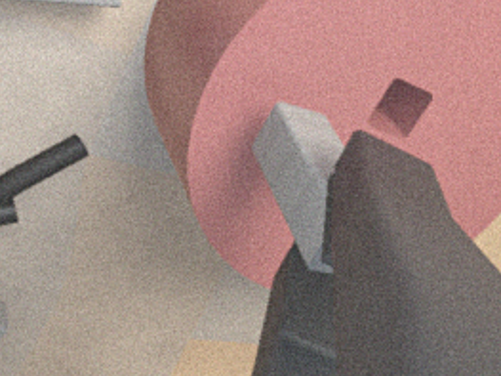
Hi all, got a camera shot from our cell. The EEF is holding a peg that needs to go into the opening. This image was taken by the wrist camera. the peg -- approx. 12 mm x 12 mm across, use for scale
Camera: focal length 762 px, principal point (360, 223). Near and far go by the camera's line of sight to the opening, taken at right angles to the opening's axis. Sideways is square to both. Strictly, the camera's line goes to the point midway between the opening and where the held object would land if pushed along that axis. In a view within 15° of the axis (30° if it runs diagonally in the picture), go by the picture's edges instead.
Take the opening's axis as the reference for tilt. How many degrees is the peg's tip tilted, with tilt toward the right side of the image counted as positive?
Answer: 4°
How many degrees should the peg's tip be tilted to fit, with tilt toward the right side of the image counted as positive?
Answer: -4°
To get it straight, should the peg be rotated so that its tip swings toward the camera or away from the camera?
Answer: Away from the camera
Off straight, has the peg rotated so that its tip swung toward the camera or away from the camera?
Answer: Toward the camera
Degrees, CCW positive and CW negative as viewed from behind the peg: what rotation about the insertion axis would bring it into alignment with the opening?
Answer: -4°
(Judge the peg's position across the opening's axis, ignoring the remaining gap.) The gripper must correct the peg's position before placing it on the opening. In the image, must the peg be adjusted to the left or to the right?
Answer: To the right
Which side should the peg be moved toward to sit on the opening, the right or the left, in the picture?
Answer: right
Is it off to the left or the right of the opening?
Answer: left
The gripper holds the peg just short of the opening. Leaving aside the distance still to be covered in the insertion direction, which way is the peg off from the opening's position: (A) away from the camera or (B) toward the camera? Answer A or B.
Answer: B
